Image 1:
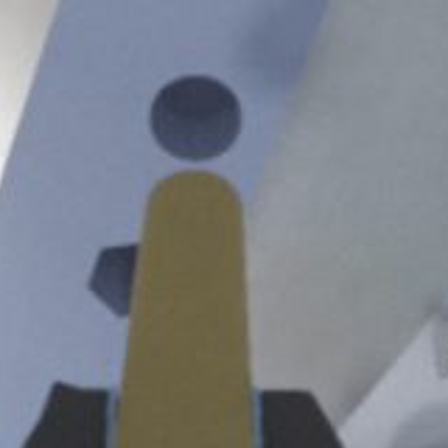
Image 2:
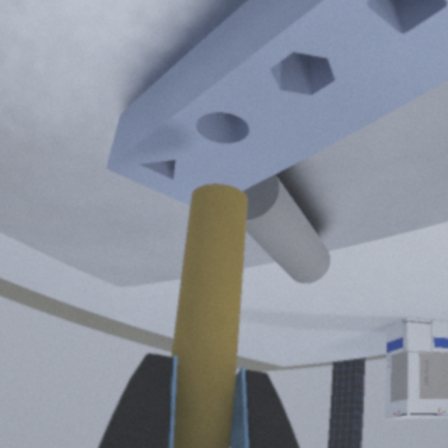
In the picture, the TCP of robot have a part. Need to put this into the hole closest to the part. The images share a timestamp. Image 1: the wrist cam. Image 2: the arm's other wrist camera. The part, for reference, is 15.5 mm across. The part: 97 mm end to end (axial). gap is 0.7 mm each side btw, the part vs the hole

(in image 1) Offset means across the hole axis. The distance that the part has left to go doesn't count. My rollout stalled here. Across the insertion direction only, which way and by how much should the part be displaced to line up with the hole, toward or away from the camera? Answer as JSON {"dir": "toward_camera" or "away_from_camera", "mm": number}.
{"dir": "toward_camera", "mm": 5.7}
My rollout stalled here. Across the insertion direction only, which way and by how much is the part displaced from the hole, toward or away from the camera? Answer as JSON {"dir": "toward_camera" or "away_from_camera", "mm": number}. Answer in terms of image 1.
{"dir": "away_from_camera", "mm": 5.7}
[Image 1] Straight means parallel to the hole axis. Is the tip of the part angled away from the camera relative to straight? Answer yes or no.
no
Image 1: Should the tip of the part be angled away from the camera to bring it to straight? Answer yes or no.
yes
